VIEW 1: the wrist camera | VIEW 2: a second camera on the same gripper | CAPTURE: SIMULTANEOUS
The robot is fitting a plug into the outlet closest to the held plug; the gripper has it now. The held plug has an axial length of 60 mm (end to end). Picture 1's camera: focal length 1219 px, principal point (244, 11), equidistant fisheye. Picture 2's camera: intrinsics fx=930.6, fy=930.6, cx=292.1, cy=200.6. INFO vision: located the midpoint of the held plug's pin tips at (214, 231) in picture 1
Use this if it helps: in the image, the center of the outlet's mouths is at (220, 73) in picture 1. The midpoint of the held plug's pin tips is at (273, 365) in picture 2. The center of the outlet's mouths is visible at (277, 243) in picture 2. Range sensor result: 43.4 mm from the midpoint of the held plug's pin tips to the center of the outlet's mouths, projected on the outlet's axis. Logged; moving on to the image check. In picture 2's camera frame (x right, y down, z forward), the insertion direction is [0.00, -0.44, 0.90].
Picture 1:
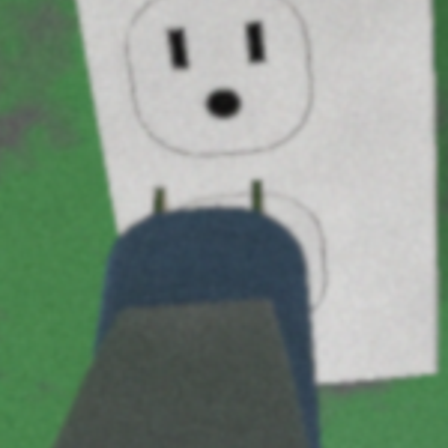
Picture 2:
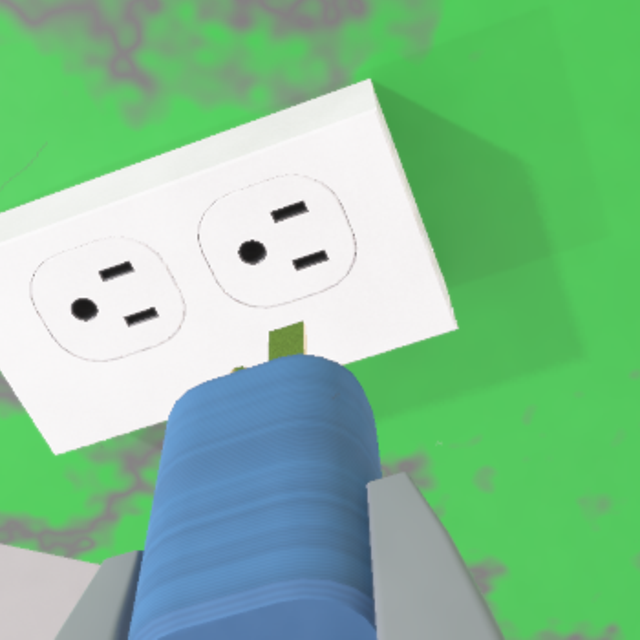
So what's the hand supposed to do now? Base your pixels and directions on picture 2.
It's lined up and straight, so slide it straight in.
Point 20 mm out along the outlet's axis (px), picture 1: (217, 138)
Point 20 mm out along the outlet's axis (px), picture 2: (276, 293)
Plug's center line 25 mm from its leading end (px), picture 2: (270, 466)
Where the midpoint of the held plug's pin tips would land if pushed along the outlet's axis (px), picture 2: (277, 244)
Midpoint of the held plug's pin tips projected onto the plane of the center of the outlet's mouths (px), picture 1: (220, 74)
